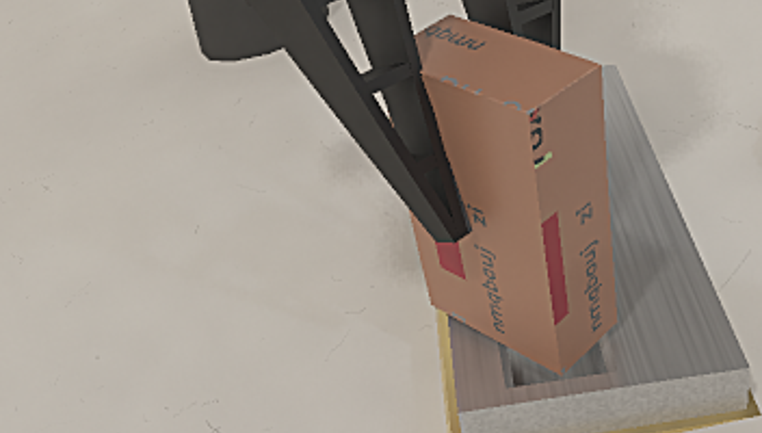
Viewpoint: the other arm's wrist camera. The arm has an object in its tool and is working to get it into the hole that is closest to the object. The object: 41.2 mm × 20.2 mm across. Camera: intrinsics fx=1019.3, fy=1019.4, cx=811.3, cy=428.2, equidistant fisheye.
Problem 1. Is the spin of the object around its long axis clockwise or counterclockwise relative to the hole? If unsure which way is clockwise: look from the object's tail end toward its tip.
counterclockwise
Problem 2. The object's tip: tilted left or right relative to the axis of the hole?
right
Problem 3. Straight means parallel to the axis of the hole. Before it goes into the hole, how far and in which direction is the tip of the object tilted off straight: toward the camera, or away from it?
6° away from the camera
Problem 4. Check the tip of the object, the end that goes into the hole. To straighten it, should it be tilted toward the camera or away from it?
Toward the camera
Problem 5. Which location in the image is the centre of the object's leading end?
(522, 314)
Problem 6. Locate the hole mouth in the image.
(547, 316)
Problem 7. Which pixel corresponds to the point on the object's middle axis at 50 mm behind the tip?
(495, 136)
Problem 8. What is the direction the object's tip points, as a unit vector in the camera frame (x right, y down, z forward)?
[-0.08, 0.63, 0.77]
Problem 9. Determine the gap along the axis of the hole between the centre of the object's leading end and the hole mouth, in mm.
2.5 mm
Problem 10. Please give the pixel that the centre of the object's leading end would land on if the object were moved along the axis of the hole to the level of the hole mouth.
(523, 322)
